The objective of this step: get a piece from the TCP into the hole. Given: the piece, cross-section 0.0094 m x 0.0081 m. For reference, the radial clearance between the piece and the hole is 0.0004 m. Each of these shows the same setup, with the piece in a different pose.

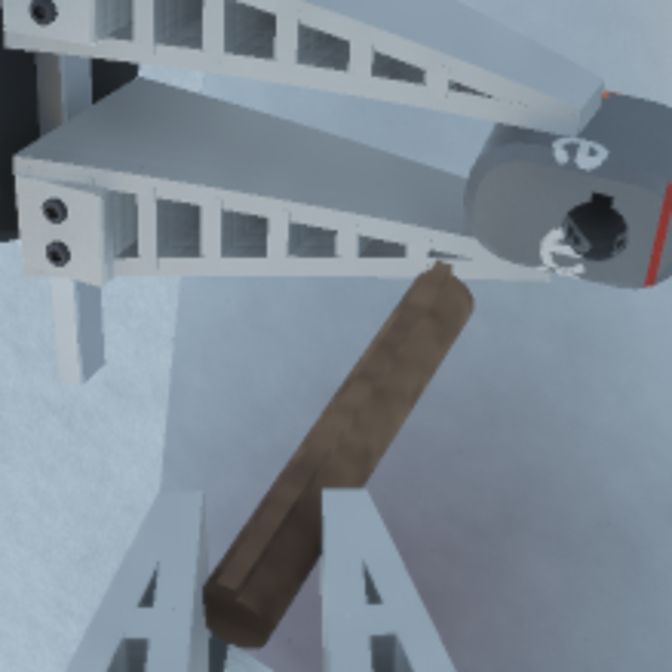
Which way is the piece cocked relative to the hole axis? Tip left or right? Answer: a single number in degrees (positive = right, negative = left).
7
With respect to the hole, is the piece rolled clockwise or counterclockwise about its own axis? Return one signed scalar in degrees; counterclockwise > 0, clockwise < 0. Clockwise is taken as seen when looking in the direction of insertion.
1
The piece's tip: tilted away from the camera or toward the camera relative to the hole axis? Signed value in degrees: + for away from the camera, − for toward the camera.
-10
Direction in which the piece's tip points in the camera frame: [0.43, -0.71, 0.56]

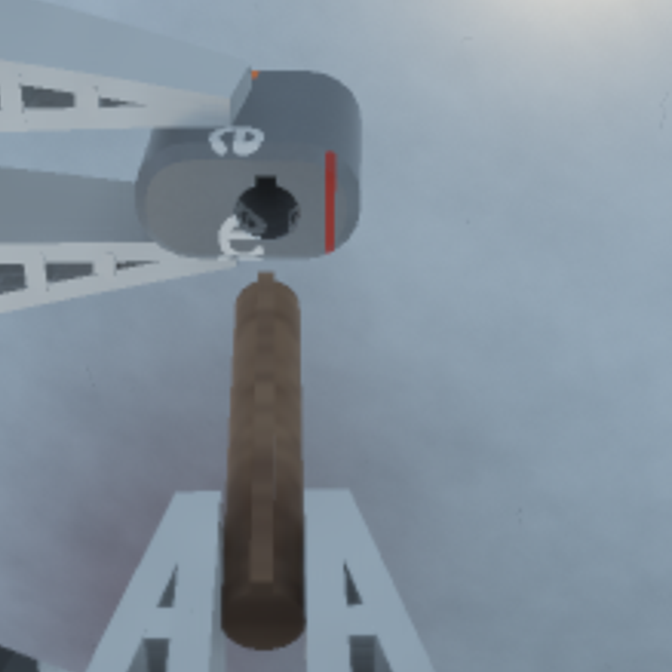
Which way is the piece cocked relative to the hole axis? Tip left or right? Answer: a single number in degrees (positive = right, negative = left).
-3
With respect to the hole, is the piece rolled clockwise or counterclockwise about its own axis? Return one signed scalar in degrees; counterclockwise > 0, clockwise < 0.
0
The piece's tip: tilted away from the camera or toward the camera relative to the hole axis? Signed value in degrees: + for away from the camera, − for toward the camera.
0
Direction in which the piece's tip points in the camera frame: [-0.03, -0.71, 0.70]

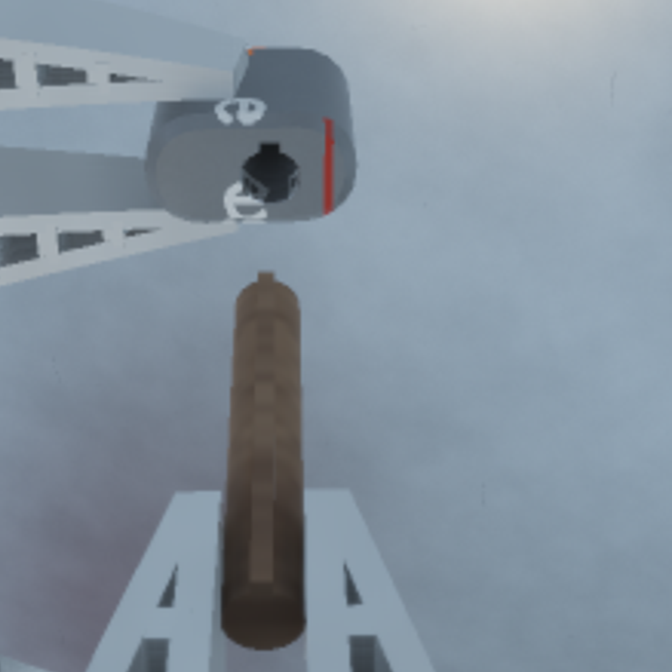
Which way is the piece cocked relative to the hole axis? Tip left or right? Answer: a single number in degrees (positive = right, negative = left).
0
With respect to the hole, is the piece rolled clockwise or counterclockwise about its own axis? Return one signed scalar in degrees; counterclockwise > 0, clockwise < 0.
0
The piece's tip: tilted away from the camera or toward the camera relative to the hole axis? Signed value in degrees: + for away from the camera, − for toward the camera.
0
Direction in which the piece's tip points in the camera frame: [-0.03, -0.71, 0.70]

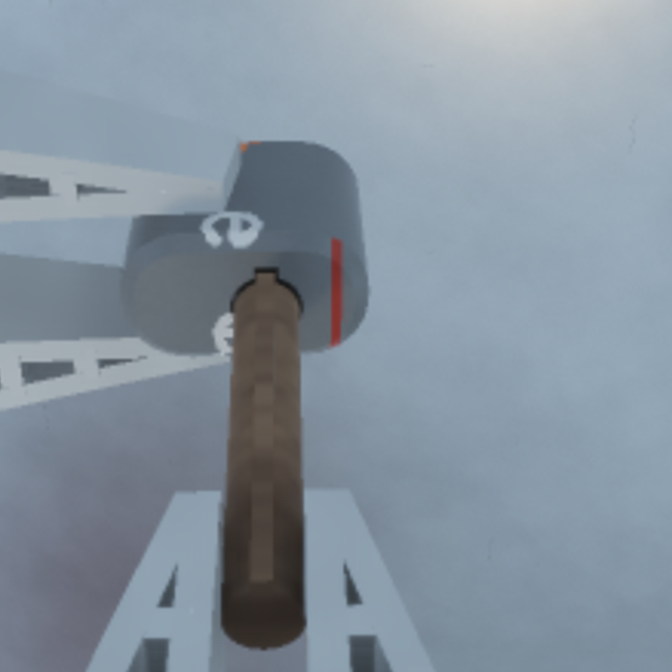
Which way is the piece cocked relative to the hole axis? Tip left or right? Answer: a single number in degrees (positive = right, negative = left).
0
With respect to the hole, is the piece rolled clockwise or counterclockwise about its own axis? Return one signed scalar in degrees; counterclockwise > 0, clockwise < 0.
0
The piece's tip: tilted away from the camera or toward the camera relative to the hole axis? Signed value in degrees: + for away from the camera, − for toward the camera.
0
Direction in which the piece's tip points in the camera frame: [-0.03, -0.70, 0.71]

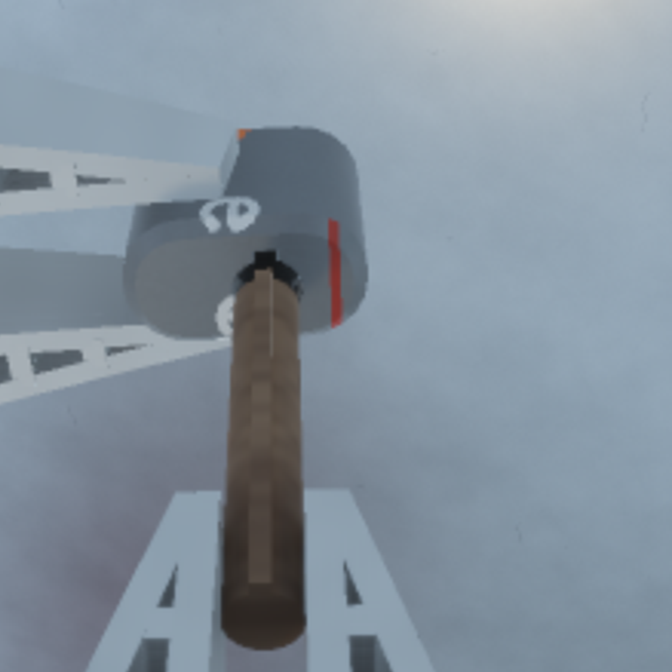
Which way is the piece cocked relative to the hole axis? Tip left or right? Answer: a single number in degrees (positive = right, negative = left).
0
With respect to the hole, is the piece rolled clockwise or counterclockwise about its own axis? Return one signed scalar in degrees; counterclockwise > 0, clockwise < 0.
0
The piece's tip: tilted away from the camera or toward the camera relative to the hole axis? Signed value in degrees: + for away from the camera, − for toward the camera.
0
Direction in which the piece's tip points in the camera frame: [-0.03, -0.71, 0.70]

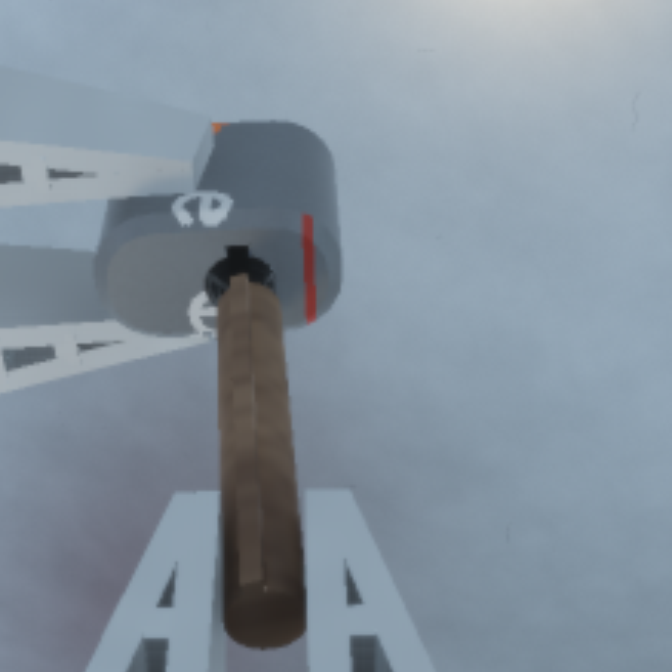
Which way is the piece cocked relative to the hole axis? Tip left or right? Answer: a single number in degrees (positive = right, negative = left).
-3
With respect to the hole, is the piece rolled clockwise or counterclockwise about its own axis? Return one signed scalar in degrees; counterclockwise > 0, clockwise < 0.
11
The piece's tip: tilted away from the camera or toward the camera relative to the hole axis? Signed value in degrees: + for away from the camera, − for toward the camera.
1
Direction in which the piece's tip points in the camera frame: [-0.08, -0.70, 0.71]

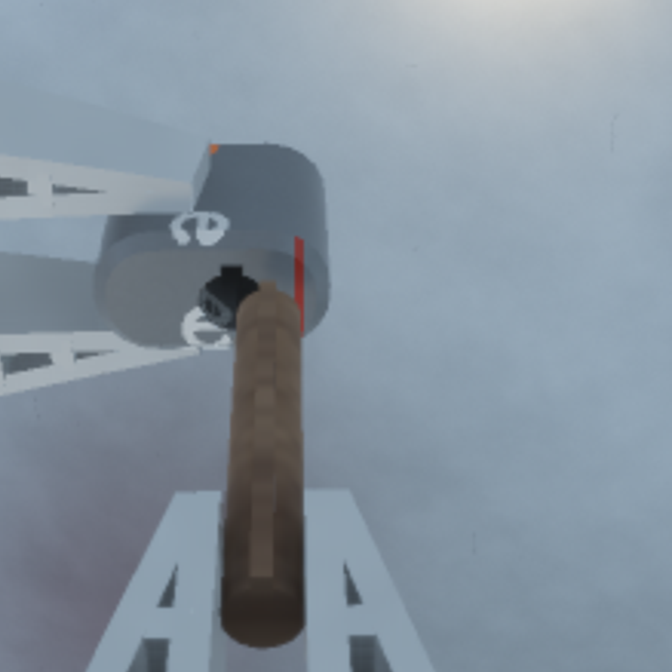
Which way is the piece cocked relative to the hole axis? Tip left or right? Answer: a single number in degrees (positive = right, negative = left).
0
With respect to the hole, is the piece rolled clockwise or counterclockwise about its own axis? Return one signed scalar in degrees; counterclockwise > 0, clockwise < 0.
0
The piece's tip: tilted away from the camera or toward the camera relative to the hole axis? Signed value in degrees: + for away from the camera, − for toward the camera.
2
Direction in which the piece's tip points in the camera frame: [-0.02, -0.68, 0.73]

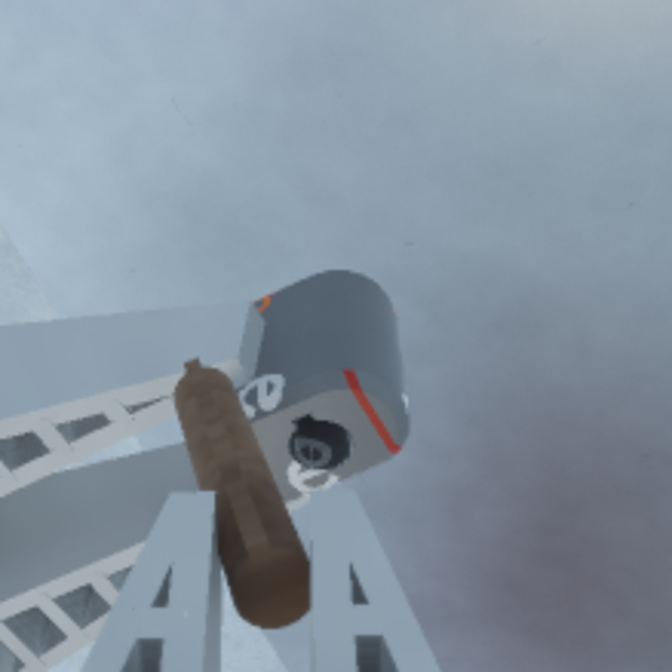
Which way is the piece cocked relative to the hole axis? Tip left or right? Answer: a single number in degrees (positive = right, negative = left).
-10
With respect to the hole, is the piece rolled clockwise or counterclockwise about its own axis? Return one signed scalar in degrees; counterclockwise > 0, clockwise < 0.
-12
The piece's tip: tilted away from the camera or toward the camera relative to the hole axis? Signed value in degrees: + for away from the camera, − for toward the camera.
17
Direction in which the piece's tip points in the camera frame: [-0.21, -0.46, 0.86]
